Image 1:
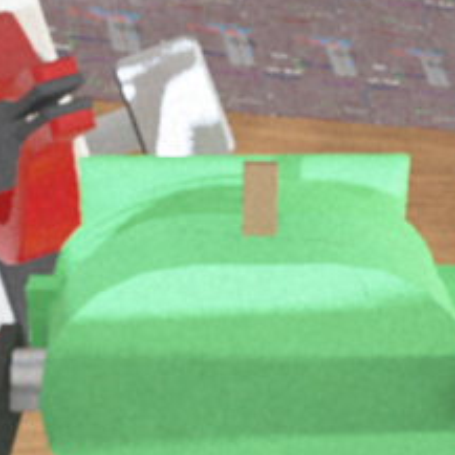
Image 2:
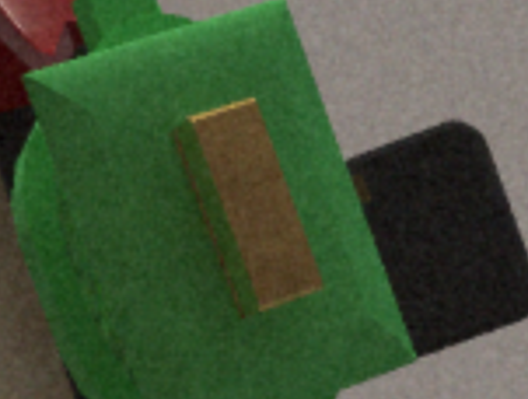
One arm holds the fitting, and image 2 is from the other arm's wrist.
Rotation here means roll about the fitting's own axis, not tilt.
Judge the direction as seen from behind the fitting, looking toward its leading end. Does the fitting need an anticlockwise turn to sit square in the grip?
yes
